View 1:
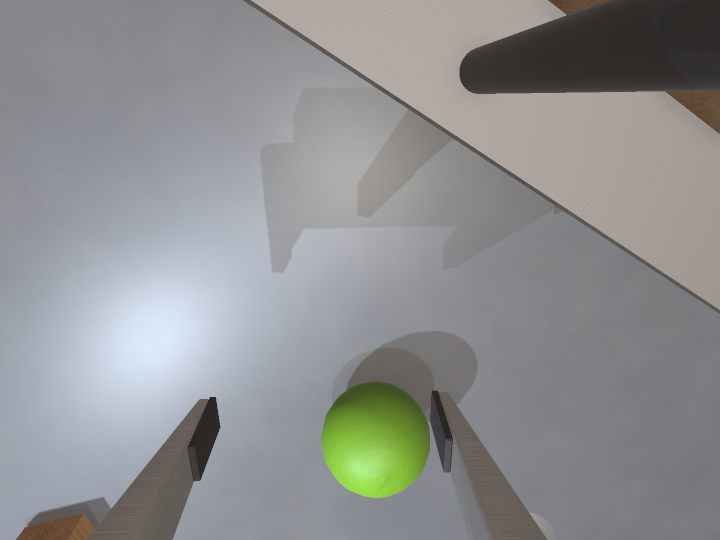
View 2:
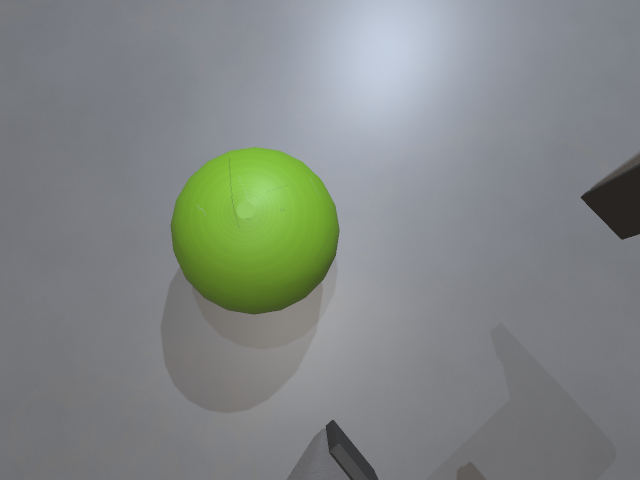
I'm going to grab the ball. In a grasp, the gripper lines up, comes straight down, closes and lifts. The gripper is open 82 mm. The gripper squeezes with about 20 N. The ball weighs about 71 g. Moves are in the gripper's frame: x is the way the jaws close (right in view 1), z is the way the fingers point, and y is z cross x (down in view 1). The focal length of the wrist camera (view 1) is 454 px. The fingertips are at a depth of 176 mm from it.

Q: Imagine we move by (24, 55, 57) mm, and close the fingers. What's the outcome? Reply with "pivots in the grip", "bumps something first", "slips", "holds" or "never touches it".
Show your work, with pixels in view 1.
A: Open fingertips: (302, 424) and (450, 419)
Their height above the table: 33 mm
Way in: clear.
The fingers overlap it by 27 mm from their tips.
Width at the pads: 58 mm
Once gripped, the pads press on it about 15° from head-on.
Weight: about 71 g
Center of mass: (375, 437), 13 mm horizontally from the middle of where it's gripped
The pads can hold that.
Answer: holds
